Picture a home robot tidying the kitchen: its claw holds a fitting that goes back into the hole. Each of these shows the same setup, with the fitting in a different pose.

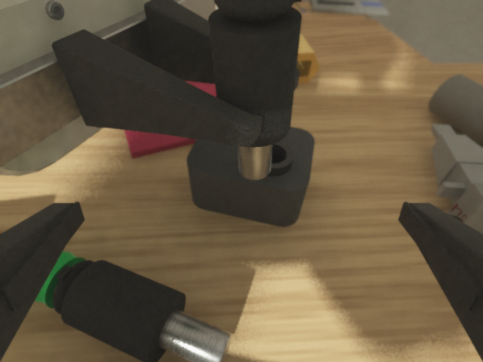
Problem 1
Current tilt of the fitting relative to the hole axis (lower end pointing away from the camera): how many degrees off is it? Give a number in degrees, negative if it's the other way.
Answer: -0.3

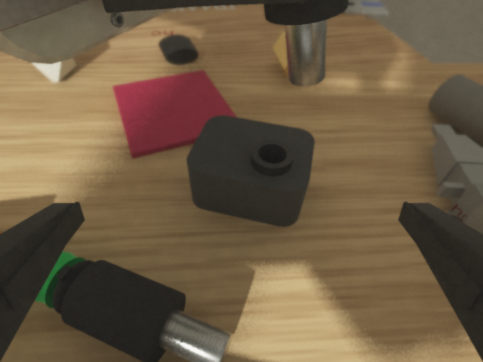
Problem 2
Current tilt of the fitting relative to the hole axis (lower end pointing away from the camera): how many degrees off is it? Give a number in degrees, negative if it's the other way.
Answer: -0.7

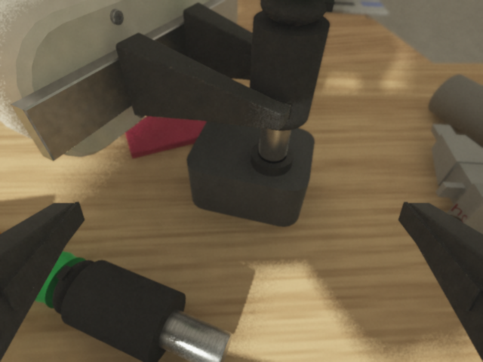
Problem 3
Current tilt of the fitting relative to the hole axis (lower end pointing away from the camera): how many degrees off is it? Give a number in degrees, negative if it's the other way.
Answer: 0.0

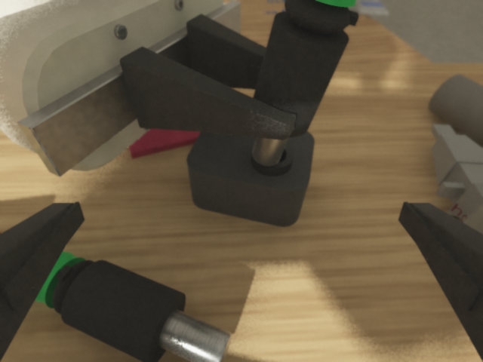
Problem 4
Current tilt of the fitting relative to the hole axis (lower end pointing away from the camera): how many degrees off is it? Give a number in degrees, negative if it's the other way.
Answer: -1.6

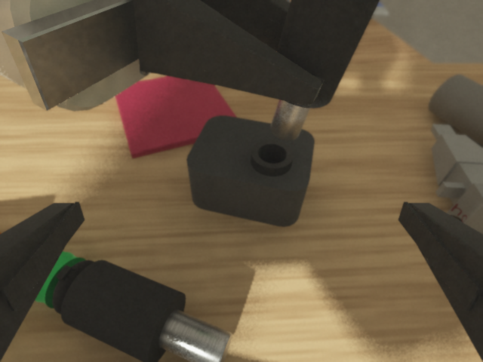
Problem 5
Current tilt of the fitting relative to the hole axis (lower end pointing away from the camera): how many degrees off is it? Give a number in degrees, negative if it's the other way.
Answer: +2.0
